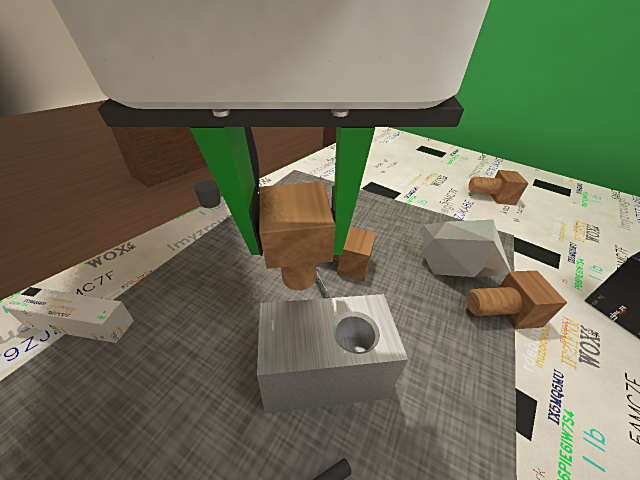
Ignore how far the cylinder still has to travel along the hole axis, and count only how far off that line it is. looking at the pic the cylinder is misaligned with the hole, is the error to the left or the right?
to the left

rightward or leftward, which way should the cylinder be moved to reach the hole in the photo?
rightward

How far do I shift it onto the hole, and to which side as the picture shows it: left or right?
34.3 mm to the right

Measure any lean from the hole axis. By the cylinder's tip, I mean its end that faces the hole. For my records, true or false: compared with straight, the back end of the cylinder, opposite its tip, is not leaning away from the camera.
True

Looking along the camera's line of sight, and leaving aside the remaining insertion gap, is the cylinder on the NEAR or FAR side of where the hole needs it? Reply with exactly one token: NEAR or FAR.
FAR
